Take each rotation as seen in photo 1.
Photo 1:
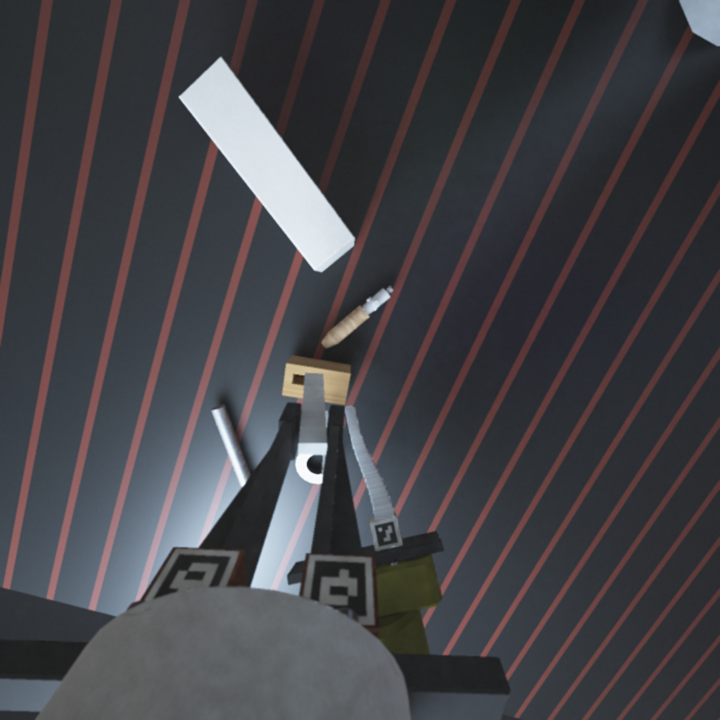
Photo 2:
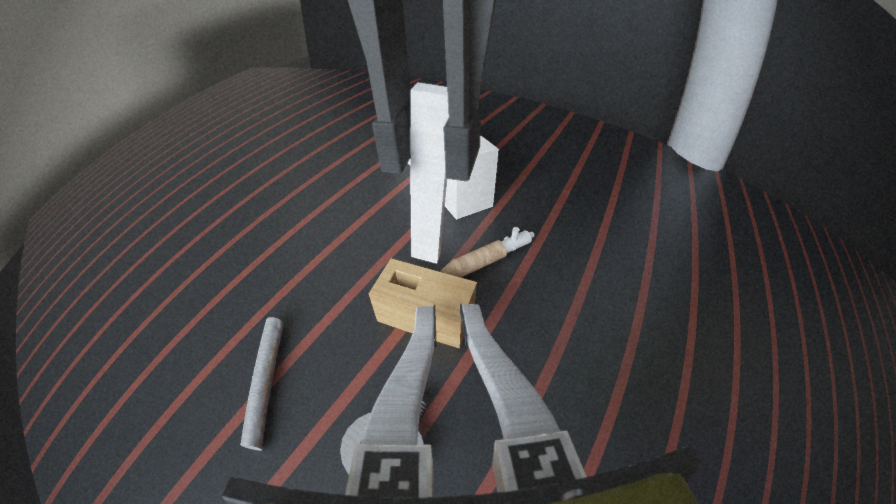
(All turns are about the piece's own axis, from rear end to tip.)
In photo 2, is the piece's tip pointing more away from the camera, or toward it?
away
